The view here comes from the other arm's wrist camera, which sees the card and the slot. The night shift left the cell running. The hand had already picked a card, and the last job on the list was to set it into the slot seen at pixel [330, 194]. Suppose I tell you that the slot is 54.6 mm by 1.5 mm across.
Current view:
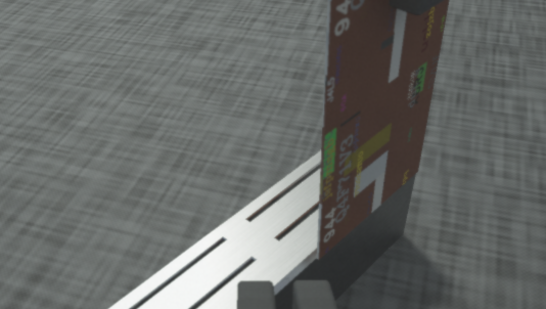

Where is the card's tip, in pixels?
(370, 212)

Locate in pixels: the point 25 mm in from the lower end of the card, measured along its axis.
(378, 150)

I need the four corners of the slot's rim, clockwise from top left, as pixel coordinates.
(277, 236), (373, 157), (377, 158), (280, 238)

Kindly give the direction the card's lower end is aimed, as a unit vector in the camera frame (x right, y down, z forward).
[0.05, 0.75, 0.65]

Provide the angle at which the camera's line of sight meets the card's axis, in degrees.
47

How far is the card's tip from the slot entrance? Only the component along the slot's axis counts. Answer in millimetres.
1 mm

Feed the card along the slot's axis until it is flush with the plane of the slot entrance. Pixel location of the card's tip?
(370, 215)

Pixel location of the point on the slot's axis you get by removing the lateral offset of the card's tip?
(331, 191)

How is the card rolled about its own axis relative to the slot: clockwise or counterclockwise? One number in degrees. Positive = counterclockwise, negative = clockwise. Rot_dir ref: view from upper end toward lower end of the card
-1

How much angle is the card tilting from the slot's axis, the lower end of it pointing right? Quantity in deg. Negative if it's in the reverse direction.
1

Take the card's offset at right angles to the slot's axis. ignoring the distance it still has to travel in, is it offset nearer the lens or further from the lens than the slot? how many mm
nearer the lens, 8 mm

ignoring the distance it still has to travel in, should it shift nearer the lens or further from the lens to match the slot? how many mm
further from the lens, 8 mm
